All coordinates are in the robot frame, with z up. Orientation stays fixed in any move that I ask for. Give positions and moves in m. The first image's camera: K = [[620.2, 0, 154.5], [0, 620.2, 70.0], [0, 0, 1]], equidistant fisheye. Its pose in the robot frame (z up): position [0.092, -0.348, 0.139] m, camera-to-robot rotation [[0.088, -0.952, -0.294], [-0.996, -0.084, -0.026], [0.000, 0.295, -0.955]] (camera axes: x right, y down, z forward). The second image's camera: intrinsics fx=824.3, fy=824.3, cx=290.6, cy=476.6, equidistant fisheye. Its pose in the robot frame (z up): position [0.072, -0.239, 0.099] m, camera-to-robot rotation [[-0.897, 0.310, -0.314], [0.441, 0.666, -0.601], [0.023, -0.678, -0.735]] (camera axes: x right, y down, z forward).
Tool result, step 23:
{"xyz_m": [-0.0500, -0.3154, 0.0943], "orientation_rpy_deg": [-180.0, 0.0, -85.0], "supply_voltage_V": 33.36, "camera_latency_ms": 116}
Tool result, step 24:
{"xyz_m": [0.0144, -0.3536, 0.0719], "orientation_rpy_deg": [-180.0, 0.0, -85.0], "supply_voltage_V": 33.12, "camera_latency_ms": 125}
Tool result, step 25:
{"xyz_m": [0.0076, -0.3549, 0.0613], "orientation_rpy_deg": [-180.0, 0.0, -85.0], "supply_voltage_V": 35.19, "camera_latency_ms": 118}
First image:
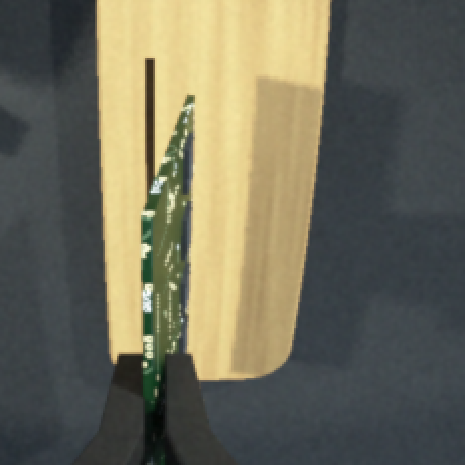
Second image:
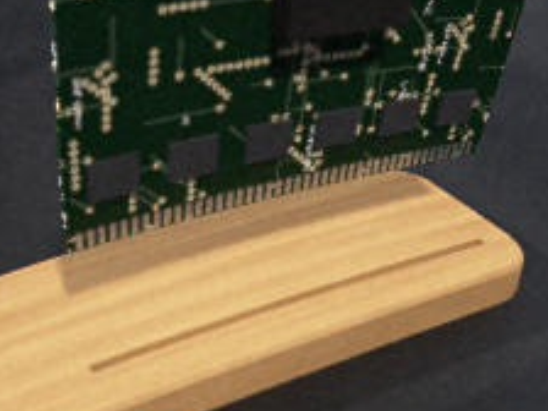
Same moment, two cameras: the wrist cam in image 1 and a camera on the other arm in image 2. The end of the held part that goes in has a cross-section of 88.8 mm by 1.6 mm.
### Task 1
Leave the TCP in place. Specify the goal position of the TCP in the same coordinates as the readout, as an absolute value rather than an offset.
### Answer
[0.0076, -0.3549, 0.0613]
